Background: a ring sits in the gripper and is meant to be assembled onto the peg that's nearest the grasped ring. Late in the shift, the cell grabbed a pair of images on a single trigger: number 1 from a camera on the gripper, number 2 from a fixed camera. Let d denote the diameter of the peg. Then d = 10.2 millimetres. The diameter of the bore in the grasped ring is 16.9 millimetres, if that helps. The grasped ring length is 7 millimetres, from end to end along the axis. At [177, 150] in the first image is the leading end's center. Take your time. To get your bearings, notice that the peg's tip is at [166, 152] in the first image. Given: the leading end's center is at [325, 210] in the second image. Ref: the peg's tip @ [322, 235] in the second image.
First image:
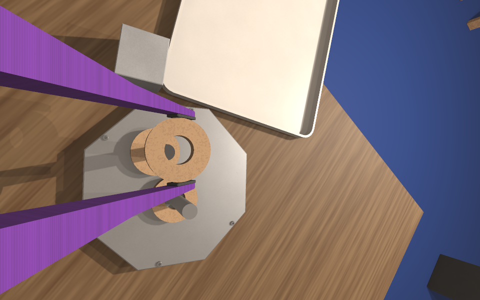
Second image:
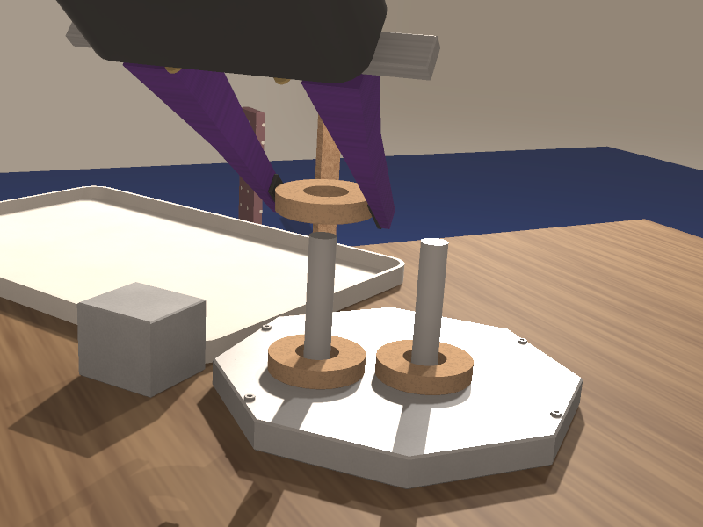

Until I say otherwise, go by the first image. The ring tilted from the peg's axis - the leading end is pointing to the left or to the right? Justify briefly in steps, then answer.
Leading end at [177, 150]
10 mm back along its center line: [180, 149]
If it were straight, that would be at [180, 150]
The difference has a component of 0.6 px to the left
At about 1.76 px/mm, that's 0.6 / 1.76 = 0.3 mm
Its back end leans asin(0.3 / 10) = 2° that way, so its leading end points to the right
Answer: Right
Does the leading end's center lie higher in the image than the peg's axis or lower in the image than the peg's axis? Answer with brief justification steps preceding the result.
Leading end at [177, 150], peg at [166, 152]
Gap along the axis ≈ 8.3 mm
Pushed straight on, it lands at [174, 150]
Its miss has a component of 2.2 px toward the top of the picture
Scale that way ≈ 1.59 px/mm
Offset = 2.2 / 1.59 = 1.4 mm
Answer: Higher
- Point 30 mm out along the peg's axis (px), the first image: [177, 152]
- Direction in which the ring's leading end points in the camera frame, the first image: [-0.41, 0.00, 0.91]
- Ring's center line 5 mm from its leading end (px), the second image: [325, 197]
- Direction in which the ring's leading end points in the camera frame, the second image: [-0.04, 0.95, 0.32]
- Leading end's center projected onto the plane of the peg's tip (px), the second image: [324, 232]
